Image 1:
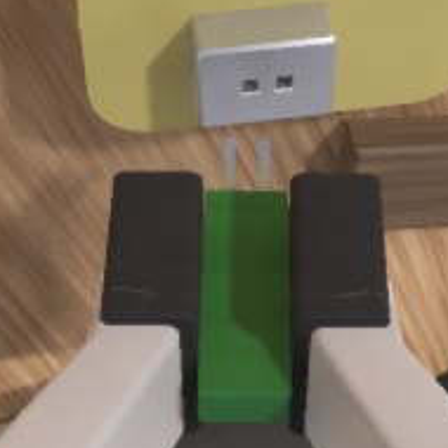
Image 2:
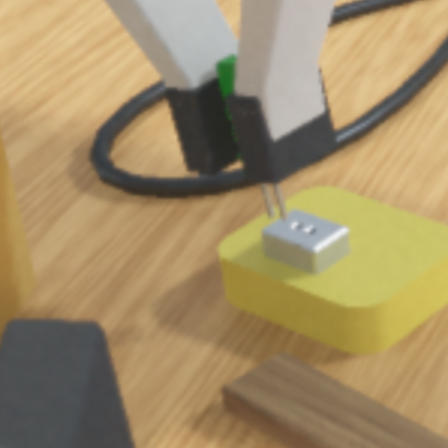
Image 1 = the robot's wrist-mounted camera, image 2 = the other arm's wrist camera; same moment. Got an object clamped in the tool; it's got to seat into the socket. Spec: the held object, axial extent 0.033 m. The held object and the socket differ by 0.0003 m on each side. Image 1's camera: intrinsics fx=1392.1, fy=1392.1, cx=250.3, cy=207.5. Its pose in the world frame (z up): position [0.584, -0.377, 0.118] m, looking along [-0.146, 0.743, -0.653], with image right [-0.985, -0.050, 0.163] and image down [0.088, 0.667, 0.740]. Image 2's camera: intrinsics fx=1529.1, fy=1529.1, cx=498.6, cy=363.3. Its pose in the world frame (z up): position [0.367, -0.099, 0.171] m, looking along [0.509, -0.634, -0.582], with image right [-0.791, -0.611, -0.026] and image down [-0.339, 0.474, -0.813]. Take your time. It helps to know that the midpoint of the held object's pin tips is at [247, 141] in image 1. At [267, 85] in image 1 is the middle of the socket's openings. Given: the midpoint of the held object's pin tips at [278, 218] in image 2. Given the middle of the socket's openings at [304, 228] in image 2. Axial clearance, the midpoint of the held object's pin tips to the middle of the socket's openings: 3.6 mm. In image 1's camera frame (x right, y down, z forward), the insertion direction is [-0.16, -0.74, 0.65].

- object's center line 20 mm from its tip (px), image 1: [245, 295]
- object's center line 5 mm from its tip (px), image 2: [272, 194]
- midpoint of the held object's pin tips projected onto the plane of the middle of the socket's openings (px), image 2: [280, 233]
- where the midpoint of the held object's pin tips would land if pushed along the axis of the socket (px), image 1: [241, 117]

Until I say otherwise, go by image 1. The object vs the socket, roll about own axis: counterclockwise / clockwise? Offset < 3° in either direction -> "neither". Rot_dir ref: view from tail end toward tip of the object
neither

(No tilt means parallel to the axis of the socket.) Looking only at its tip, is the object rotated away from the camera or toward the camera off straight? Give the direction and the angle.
Away from the camera, 2°

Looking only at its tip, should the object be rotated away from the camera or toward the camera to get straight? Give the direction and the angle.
Toward the camera, 2°

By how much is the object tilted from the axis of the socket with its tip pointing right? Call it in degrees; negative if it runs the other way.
+10

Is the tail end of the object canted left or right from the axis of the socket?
left

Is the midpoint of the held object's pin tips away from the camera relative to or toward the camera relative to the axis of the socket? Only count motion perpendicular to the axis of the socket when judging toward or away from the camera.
away

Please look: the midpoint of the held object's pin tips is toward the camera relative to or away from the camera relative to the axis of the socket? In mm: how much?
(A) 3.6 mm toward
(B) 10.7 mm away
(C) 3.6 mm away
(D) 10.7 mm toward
C
